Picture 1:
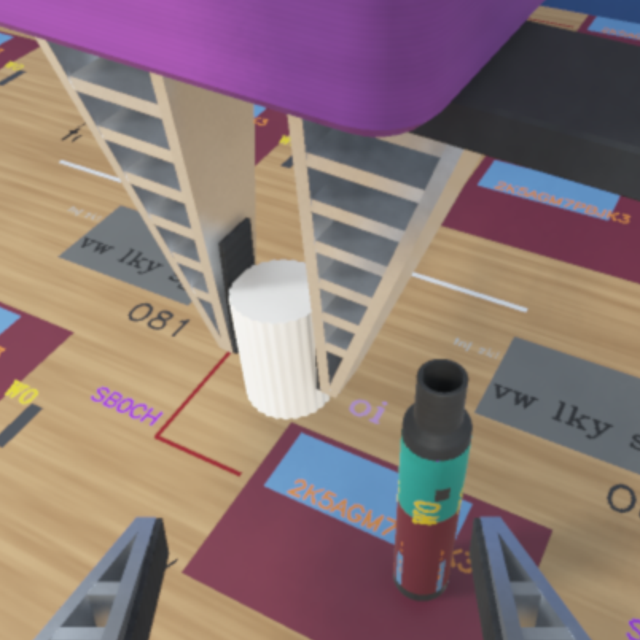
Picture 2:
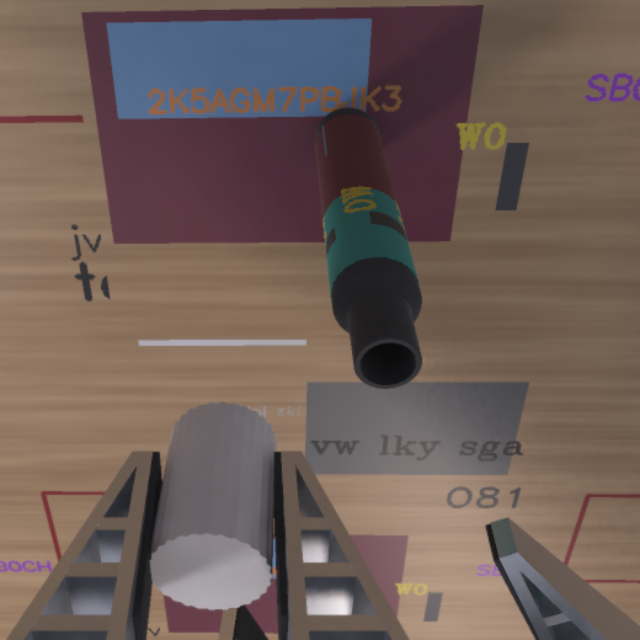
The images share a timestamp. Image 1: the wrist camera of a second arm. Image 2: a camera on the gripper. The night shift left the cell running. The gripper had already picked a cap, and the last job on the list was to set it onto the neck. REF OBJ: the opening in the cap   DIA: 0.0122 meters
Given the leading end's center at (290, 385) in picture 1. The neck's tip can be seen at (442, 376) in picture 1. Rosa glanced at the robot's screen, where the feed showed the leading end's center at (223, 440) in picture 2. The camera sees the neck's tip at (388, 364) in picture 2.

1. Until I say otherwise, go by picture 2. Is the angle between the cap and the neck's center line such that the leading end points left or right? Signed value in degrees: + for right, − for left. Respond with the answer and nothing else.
2

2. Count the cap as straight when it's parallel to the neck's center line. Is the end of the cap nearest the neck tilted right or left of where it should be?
right

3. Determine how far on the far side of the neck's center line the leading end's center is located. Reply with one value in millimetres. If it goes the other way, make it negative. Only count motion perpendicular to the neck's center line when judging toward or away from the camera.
15.0

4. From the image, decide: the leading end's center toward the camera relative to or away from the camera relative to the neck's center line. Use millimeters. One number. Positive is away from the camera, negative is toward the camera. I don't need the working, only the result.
15.0
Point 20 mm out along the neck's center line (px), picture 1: (450, 303)
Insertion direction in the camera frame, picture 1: [0.01, 0.70, 0.71]
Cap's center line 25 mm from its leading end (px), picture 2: (209, 572)
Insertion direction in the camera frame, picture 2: [0.03, -0.56, 0.83]
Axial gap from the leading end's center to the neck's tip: 0.4 mm
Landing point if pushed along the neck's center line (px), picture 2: (223, 438)
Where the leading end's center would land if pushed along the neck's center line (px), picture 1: (290, 386)

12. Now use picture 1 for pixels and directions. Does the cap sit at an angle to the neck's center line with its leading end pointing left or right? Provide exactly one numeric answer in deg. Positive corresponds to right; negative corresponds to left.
1
